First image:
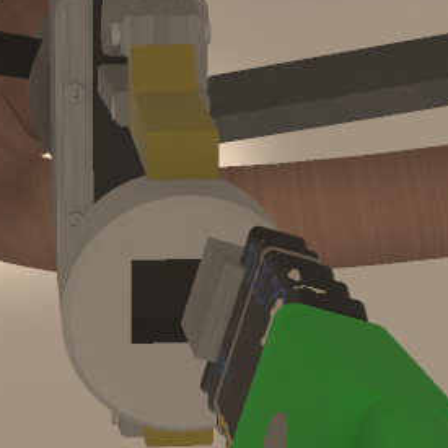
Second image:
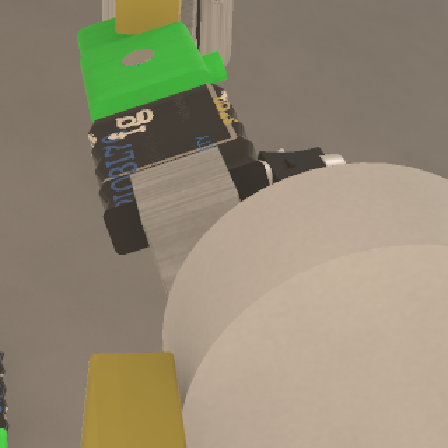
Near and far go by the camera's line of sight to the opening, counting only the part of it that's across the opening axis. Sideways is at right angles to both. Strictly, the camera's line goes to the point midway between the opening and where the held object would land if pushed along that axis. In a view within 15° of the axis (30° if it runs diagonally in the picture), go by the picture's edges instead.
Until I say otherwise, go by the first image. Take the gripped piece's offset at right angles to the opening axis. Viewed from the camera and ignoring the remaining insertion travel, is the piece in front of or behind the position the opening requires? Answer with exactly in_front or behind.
in_front
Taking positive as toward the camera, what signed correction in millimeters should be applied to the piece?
-6 mm
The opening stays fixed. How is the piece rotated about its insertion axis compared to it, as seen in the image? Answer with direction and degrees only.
clockwise 17 degrees
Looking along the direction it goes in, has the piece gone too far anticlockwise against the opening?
No
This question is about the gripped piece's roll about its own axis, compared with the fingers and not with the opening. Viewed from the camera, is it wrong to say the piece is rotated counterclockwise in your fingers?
Yes
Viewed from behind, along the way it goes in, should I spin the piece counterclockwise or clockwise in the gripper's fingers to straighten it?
counterclockwise
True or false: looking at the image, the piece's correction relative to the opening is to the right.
False
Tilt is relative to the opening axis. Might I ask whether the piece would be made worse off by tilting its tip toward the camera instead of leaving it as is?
No
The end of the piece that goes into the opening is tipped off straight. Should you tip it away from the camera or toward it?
toward
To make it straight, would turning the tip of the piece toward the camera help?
Yes
